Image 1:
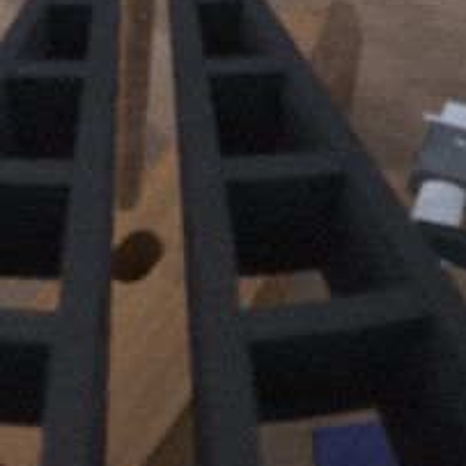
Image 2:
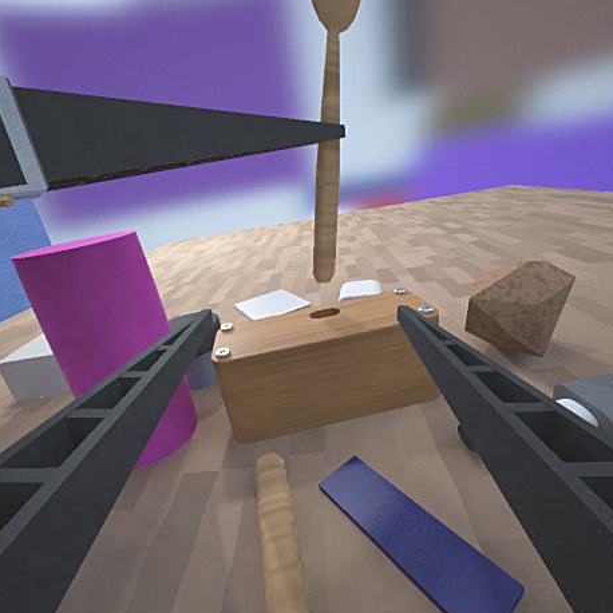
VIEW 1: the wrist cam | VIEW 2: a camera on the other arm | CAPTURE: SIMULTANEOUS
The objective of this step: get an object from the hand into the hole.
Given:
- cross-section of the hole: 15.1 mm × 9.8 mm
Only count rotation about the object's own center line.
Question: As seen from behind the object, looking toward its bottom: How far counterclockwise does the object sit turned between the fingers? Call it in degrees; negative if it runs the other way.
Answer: -6
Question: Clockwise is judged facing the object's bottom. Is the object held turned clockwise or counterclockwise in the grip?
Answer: counterclockwise
